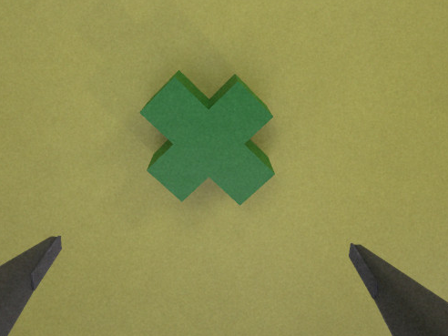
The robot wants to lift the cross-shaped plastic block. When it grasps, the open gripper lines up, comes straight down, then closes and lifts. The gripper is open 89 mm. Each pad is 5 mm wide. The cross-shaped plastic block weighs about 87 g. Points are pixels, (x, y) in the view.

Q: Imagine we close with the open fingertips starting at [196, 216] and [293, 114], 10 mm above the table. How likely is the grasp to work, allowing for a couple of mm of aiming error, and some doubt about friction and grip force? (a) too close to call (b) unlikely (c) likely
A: c
